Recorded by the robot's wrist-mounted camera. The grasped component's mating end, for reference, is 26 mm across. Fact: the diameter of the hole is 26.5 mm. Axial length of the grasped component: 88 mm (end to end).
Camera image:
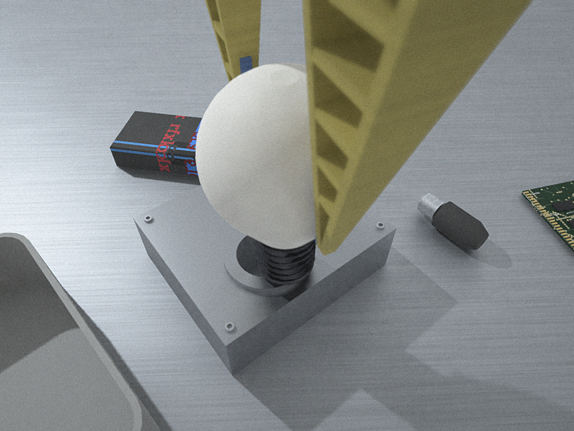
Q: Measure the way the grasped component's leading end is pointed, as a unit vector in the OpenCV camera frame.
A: [0.00, 0.66, 0.75]
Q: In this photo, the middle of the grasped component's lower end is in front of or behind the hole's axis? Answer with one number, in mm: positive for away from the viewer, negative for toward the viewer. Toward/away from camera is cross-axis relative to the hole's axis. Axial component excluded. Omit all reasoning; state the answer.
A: -6
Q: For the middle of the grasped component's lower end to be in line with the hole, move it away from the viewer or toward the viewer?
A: away
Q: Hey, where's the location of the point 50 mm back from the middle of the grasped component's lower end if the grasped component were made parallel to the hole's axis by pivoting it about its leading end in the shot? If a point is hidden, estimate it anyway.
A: (286, 176)
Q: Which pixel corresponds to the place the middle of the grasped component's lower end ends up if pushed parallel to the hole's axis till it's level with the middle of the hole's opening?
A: (285, 262)
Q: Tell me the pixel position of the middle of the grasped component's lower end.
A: (285, 261)
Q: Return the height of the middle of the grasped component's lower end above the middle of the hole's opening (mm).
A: 1 mm
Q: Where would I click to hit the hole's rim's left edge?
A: (236, 252)
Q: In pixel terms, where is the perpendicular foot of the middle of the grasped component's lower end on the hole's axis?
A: (265, 250)
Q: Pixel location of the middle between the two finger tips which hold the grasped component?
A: (282, 181)
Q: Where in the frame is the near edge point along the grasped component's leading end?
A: (286, 284)
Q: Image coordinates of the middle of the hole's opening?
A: (265, 252)
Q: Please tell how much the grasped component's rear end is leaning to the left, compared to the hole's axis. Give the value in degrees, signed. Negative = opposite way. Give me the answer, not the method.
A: 0
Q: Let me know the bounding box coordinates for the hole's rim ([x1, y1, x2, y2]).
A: [236, 229, 295, 277]
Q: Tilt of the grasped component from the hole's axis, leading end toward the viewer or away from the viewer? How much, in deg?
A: away, 1 degree
